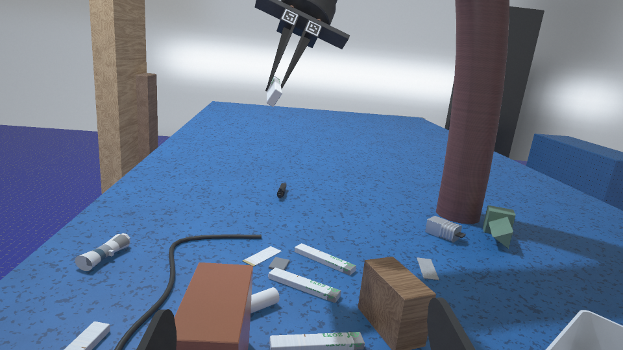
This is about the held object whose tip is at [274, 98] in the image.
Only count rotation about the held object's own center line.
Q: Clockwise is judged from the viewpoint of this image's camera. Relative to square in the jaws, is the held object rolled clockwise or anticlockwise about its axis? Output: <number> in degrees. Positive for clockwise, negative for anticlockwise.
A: 11
